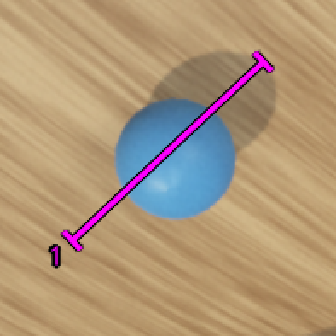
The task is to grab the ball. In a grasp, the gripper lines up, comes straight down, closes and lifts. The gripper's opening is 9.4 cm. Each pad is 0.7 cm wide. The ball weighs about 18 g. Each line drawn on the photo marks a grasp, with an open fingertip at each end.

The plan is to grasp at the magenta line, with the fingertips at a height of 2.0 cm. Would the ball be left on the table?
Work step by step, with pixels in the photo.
Open fingertips: (72, 240) and (263, 61)
Way in: clear.
The fingers overlap it by 1.9 cm from their tips.
Width at the pads: 3.8 cm
Once gripped, the pads press on it about 5° from head-on.
Weight: about 18 g
Center of mass: (175, 158), 0.4 cm horizontally from the middle of where it's gripped
The pads can hold that.
Answer: No.
